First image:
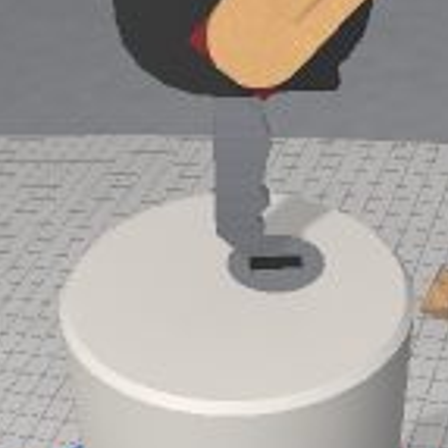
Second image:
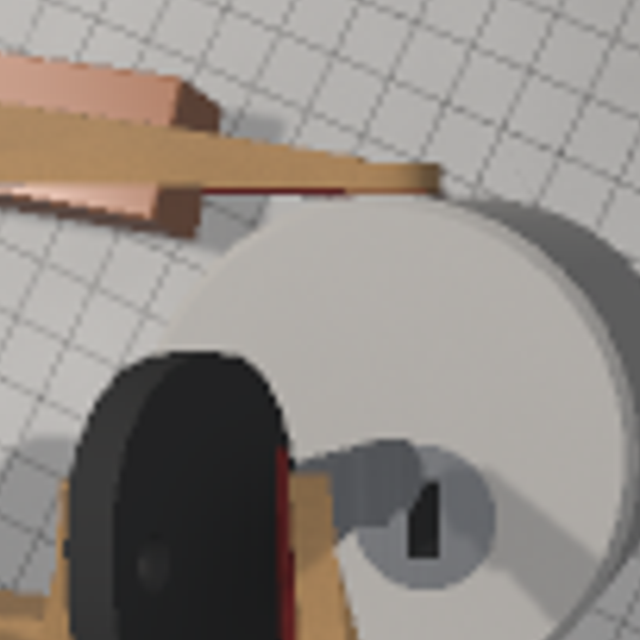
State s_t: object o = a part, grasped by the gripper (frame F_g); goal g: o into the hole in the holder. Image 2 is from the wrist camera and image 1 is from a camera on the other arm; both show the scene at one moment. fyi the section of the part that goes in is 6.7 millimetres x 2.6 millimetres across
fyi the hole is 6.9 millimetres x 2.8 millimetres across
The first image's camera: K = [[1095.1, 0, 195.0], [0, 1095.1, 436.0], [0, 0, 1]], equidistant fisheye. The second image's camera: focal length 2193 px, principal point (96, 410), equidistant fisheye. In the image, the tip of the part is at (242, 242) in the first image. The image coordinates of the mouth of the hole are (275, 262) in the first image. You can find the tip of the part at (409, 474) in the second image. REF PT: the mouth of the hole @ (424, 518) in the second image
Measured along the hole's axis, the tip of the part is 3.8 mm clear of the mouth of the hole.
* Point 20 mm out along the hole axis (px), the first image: (274, 127)
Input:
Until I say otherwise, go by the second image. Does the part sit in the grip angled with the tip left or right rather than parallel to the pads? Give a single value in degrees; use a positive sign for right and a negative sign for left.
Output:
29
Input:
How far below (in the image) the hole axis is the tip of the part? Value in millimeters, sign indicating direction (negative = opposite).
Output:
-4.2
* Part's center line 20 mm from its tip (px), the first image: (242, 120)
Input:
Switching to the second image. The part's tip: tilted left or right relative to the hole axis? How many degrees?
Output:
Right, 11 degrees
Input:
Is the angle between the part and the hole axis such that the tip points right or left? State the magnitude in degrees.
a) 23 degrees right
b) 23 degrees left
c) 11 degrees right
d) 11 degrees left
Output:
c
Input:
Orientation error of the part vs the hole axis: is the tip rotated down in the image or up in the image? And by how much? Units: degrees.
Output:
Up, 1 degree
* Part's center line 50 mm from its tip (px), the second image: (98, 572)
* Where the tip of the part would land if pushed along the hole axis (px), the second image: (419, 469)
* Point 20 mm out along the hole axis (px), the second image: (369, 552)
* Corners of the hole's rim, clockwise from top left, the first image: (248, 257), (301, 254), (303, 267), (250, 270)
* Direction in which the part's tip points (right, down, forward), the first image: [0.03, 0.55, 0.83]
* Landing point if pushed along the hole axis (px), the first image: (243, 266)
